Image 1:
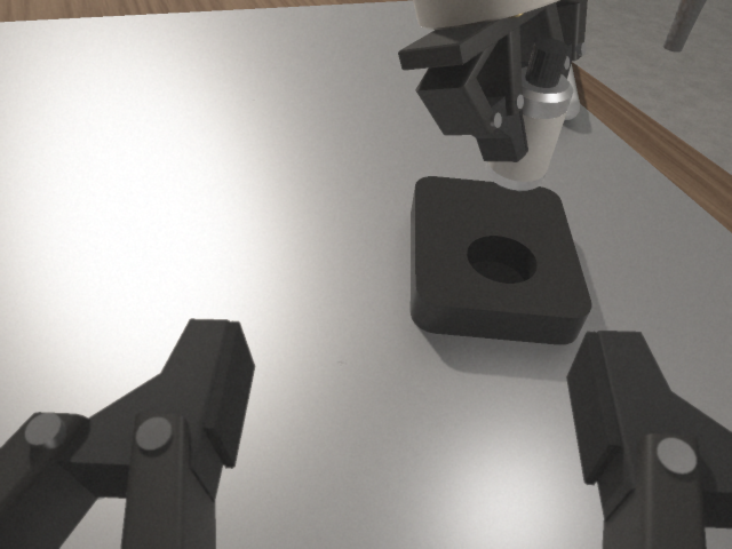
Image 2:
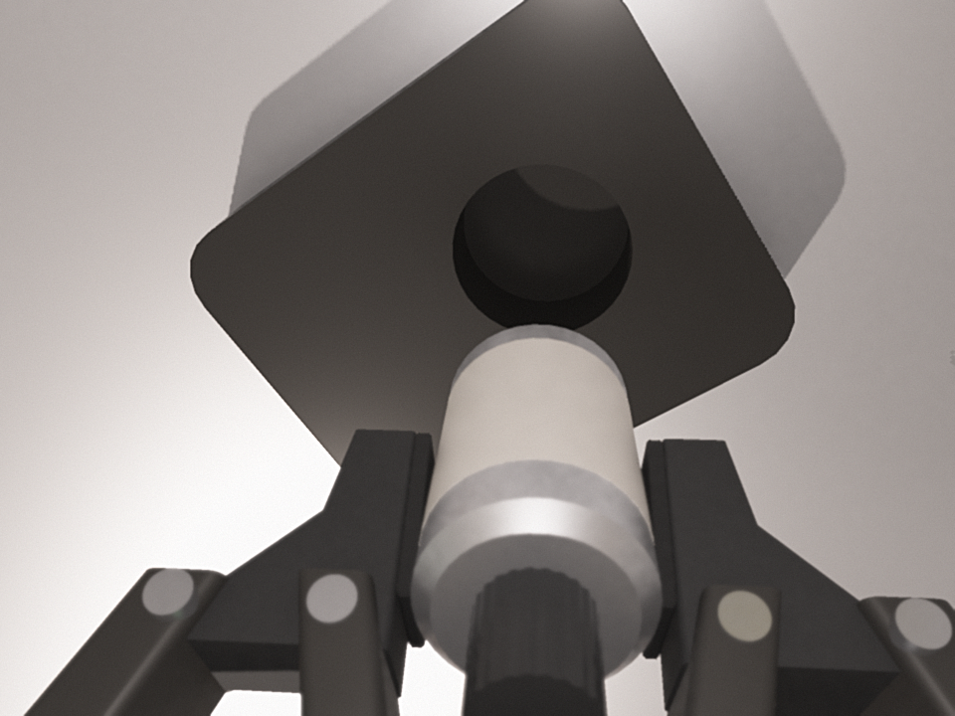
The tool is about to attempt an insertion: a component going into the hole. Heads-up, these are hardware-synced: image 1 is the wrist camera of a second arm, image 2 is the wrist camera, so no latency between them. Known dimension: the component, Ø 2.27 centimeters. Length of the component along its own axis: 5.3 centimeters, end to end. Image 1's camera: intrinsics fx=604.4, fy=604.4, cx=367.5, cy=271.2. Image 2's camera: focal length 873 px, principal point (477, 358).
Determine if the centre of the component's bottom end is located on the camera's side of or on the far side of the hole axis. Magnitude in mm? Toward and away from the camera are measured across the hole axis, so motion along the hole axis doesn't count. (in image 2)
far side, 5 mm

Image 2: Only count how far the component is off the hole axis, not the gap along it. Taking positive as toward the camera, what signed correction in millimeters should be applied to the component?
+5 mm

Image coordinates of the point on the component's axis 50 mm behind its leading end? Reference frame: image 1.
(549, 54)

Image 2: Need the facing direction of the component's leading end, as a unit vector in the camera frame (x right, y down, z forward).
[0.07, -0.43, 0.90]

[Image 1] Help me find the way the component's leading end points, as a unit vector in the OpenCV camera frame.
[-0.06, 0.69, 0.72]

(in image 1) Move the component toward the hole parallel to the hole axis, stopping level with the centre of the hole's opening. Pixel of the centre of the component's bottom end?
(490, 255)

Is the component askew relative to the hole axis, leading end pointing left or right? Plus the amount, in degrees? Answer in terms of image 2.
left, 2°

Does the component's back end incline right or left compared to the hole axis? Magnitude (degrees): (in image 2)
right, 2°

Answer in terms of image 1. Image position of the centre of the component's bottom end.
(513, 176)

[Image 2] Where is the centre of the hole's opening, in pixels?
(541, 253)

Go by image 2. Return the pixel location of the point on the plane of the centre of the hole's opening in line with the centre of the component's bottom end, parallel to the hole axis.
(549, 281)

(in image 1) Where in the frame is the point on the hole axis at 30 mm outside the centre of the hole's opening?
(519, 203)

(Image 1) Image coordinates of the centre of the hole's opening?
(501, 258)

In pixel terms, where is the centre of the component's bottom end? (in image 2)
(537, 398)

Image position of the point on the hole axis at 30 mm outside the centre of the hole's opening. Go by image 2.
(531, 326)

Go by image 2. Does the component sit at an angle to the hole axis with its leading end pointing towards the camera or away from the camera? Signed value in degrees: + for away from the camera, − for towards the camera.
+1

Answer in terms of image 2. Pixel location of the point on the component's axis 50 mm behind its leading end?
(533, 699)

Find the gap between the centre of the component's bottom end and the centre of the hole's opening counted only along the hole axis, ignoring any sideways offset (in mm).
42 mm
